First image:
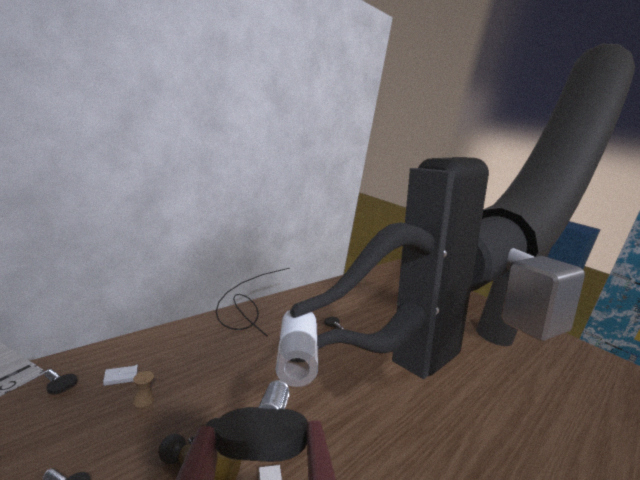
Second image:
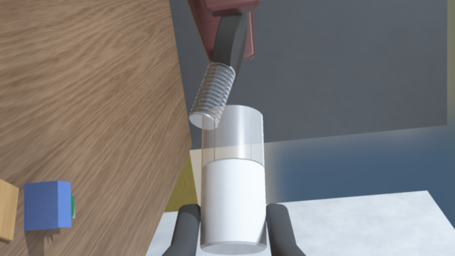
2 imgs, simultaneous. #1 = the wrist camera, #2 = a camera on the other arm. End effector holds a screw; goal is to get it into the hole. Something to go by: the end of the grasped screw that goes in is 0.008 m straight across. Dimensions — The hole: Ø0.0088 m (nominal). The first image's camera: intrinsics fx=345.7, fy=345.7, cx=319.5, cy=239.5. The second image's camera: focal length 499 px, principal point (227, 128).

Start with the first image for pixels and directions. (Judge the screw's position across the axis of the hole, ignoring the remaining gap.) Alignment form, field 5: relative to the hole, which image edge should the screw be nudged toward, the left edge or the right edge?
Right edge
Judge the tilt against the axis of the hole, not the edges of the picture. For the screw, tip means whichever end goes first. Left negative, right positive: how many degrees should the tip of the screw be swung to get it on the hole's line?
-6.5°
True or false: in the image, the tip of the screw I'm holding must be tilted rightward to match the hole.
False
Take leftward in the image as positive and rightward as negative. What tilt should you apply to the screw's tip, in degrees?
6.5°
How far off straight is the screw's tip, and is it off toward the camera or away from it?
16.2°, away from the camera
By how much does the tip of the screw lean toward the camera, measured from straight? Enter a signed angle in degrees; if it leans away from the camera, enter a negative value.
-16.2°
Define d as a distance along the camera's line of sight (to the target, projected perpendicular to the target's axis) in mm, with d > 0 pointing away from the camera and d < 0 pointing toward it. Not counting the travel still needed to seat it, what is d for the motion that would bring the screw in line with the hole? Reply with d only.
-8
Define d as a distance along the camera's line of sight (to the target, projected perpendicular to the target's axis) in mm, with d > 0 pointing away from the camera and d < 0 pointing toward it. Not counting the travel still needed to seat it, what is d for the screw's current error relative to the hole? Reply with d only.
8
